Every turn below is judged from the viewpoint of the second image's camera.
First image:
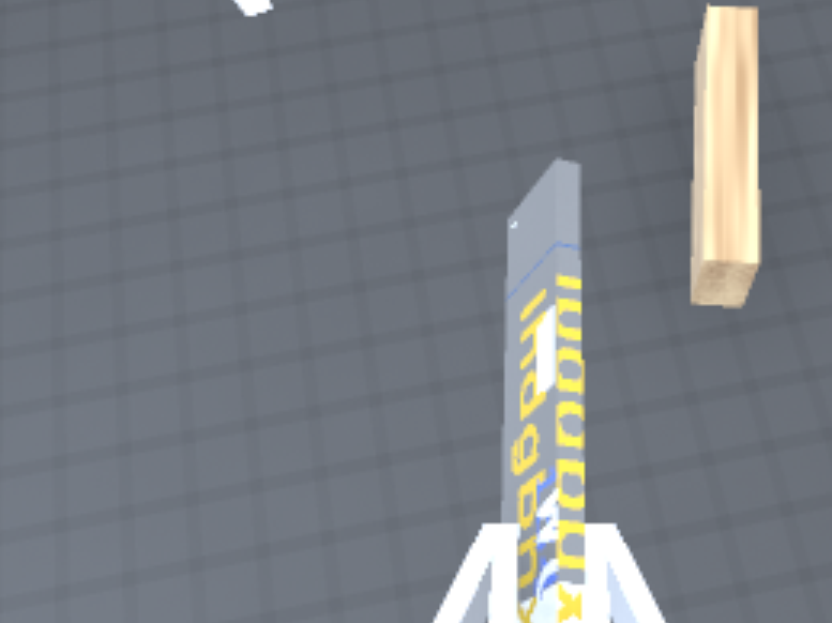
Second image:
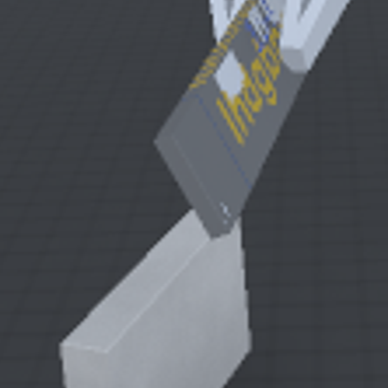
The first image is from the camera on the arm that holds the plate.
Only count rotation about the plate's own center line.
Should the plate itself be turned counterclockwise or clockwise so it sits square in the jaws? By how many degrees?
Clockwise, 23.3°
